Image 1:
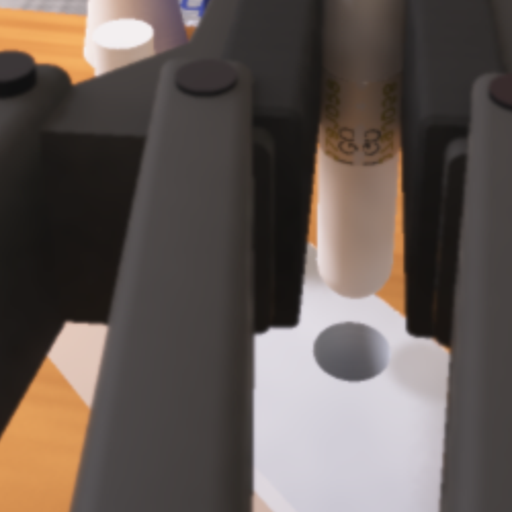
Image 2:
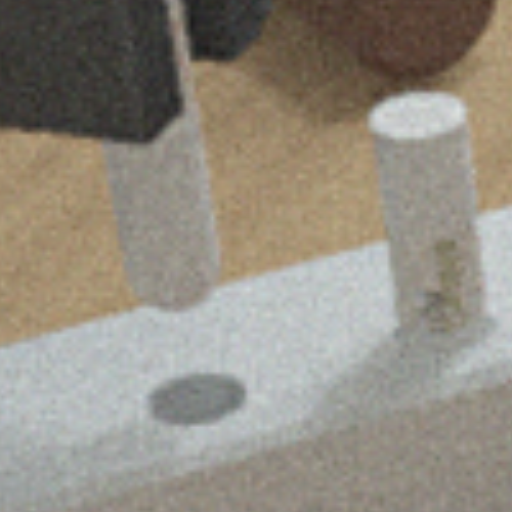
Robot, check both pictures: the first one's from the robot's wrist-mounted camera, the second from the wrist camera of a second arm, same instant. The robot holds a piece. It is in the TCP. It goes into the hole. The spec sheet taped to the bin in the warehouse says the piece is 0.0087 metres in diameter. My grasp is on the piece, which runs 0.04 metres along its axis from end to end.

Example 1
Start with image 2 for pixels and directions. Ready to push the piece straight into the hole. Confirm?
Yes. It's lined up and straight, so guide it straight in.
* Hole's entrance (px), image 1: (351, 350)
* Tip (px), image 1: (353, 287)
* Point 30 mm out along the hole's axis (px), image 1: (360, 142)
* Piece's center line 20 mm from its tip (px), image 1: (359, 143)
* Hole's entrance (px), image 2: (196, 399)
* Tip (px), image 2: (179, 305)
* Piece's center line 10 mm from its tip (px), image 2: (163, 207)
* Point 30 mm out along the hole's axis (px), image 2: (145, 105)
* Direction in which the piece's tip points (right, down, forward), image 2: [0.07, 0.80, 0.59]
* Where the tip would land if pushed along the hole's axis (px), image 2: (195, 398)
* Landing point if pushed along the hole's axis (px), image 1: (351, 351)
